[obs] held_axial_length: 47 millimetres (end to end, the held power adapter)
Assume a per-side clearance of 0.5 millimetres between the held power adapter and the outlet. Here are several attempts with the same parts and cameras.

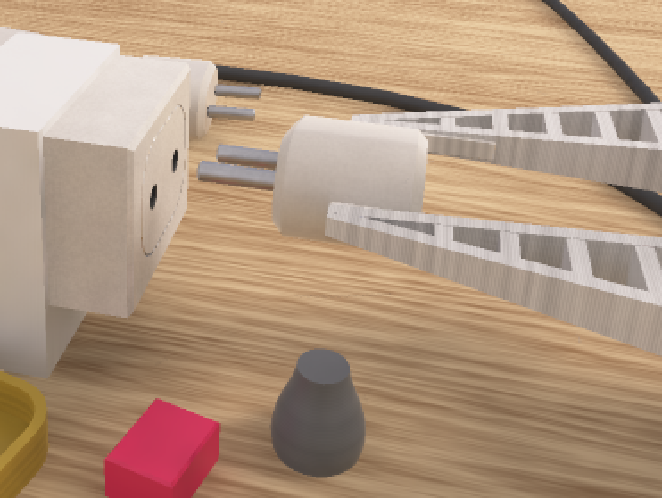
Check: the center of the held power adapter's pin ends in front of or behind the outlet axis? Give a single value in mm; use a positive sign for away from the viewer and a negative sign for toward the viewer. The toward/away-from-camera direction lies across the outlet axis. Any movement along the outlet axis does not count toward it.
-22.3
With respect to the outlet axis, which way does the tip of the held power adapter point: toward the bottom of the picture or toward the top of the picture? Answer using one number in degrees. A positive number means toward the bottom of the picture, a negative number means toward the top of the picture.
0
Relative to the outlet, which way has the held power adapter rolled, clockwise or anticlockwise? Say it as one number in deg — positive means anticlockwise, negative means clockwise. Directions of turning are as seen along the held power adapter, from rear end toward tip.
-15
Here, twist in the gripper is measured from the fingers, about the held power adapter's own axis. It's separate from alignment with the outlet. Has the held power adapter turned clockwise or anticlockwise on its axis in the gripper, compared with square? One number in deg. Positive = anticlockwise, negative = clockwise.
-15
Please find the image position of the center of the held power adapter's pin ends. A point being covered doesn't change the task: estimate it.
[208, 161]
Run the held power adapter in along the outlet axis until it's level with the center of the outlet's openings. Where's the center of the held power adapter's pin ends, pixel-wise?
[144, 152]
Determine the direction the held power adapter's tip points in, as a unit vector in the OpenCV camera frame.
[-0.98, -0.11, 0.18]
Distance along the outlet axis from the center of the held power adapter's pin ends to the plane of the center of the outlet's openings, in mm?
14.9 mm

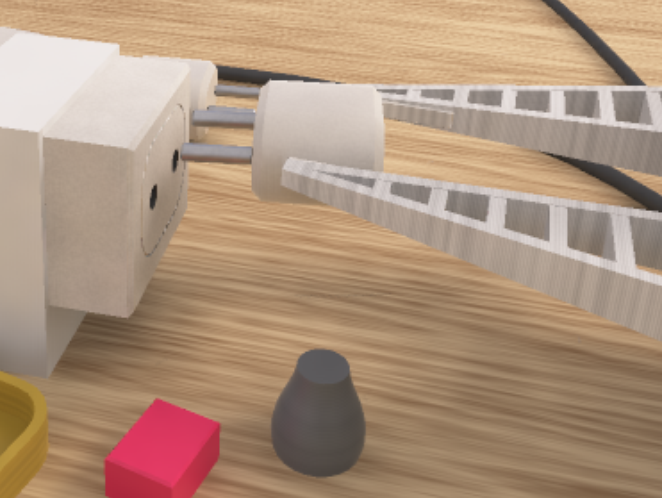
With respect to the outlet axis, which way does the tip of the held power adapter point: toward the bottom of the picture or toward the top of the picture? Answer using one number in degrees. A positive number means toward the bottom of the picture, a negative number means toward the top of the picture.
4
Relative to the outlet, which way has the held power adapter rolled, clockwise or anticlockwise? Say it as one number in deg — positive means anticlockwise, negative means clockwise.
0
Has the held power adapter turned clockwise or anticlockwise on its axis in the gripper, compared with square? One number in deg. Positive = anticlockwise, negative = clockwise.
0
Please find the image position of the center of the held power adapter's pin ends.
[187, 134]
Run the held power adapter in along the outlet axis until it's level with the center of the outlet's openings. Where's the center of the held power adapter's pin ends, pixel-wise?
[170, 132]
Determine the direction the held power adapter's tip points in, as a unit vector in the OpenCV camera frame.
[-1.00, -0.05, 0.08]
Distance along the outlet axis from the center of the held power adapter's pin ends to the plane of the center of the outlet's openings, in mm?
4.3 mm

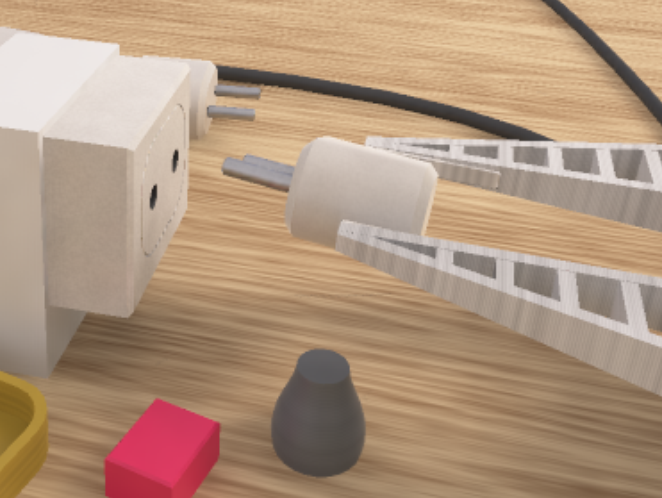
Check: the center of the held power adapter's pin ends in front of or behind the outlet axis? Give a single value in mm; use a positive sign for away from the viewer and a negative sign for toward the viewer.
-3.0
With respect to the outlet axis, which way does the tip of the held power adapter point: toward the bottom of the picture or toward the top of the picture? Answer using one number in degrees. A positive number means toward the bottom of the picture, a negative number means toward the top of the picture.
-8
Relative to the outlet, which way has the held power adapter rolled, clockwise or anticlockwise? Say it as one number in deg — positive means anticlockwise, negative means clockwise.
-24
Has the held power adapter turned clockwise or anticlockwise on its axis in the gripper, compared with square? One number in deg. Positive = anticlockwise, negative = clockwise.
-24
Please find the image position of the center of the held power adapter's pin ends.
[234, 163]
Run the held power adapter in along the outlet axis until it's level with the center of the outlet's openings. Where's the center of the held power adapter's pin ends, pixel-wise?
[165, 154]
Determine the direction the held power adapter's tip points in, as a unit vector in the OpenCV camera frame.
[-0.94, -0.23, 0.25]
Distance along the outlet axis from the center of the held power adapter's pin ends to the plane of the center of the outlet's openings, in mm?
17.3 mm

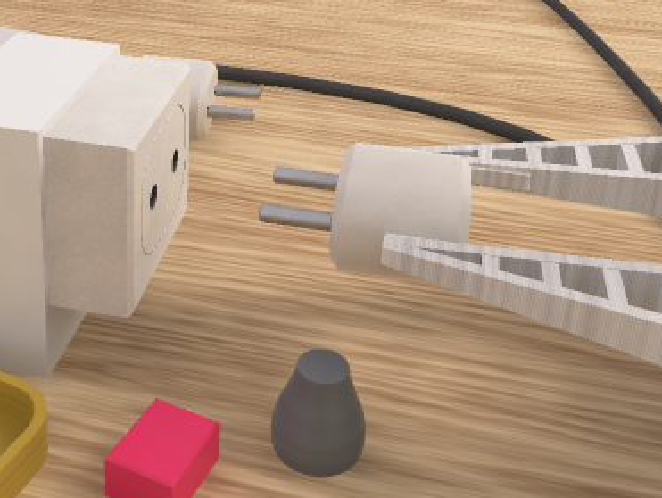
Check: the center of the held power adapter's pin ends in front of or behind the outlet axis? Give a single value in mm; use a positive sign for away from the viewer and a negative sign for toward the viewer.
0.0
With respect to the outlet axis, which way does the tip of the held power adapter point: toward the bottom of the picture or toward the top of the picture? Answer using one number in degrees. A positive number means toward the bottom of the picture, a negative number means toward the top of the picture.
0
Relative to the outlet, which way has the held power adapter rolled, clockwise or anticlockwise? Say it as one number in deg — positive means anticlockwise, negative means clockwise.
0
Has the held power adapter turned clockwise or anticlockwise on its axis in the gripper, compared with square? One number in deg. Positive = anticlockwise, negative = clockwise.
0
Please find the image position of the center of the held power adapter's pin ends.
[267, 192]
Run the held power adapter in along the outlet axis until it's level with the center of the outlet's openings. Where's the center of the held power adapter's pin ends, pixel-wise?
[164, 178]
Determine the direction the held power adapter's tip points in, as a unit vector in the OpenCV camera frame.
[-0.98, -0.11, 0.18]
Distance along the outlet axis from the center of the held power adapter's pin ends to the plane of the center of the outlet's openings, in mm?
25.9 mm

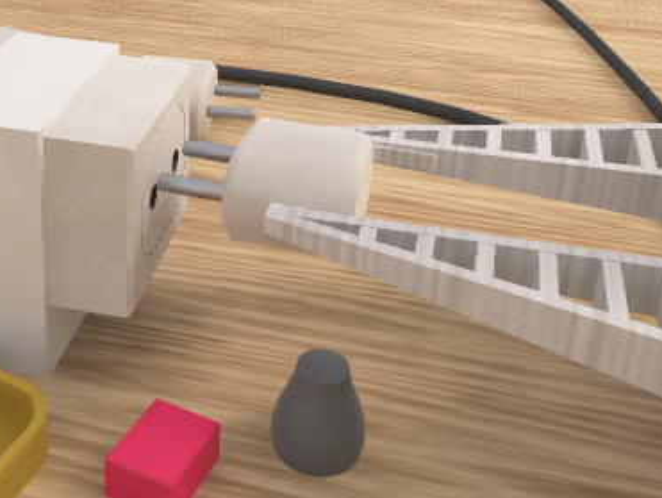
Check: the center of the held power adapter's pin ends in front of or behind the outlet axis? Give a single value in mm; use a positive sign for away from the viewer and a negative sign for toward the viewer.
-2.0
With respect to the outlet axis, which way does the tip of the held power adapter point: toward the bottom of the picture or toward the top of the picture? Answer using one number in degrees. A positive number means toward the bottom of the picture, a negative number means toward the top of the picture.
-2
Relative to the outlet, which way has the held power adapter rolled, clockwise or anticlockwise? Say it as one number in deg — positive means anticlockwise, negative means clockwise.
-1
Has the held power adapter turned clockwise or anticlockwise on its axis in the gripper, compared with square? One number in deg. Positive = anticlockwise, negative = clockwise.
0
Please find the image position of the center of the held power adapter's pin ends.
[172, 163]
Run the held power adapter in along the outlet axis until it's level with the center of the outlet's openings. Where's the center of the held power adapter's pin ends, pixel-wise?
[165, 162]
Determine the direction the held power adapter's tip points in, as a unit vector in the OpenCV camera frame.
[-0.96, -0.13, 0.23]
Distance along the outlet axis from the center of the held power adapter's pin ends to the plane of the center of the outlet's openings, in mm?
1.8 mm
